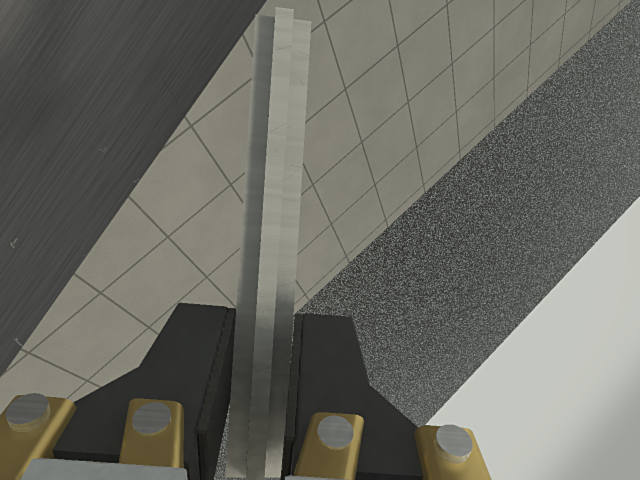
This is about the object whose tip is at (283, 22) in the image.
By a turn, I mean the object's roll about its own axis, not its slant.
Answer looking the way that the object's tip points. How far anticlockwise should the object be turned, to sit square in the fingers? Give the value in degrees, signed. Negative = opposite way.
5

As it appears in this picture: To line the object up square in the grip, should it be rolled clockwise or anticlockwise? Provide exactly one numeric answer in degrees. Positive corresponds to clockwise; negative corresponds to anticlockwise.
-5

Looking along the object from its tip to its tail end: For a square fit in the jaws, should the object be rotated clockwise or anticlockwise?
Clockwise
